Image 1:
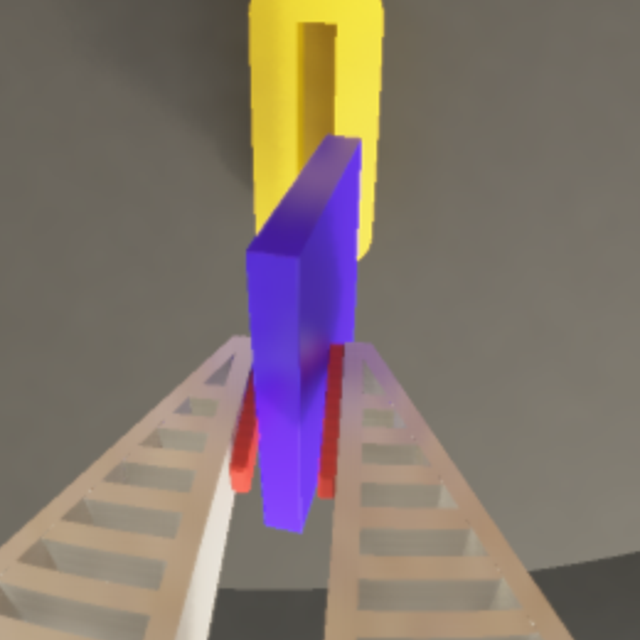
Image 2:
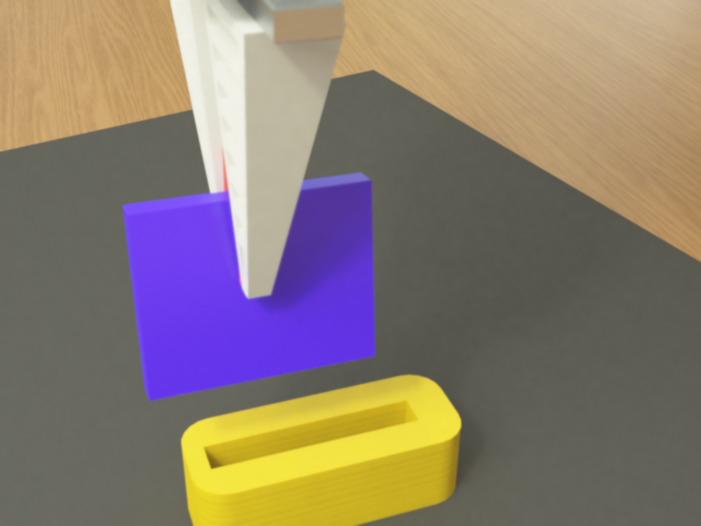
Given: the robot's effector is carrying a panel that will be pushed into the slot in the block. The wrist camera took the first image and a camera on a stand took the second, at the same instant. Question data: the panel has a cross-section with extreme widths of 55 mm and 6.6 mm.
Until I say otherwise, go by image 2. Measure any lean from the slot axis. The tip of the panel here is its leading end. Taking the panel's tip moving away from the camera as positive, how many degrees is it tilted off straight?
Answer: -9°
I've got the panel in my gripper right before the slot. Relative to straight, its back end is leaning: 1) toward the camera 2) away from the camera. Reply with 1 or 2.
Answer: 2
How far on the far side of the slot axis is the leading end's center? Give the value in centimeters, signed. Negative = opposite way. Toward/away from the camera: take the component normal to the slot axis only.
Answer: -1.13
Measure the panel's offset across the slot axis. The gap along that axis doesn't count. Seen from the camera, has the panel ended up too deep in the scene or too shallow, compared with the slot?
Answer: Too shallow
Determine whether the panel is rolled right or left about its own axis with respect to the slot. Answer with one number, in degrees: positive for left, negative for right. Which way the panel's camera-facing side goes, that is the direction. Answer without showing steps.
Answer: -1
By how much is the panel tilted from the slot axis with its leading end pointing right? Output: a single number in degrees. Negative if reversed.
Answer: 1
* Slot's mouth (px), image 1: x=315, y=142
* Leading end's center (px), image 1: x=341, y=265
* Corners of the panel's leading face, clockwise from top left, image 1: x=327, y=134, x=362, y=137, x=351, y=371, x=323, y=367
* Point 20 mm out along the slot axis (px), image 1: x=308, y=176
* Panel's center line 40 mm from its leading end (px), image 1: x=287, y=397
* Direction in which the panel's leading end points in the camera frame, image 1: [0.25, -0.48, 0.84]
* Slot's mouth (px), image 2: x=313, y=433
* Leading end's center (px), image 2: x=262, y=371
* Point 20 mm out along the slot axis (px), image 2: x=312, y=373
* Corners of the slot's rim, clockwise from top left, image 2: x=203, y=446, x=406, y=400, x=419, y=420, x=210, y=469
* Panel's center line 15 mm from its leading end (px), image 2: x=258, y=315
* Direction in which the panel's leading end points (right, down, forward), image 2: [0.03, 0.92, 0.39]
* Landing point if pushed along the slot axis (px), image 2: x=266, y=465
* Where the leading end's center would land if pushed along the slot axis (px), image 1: x=345, y=200
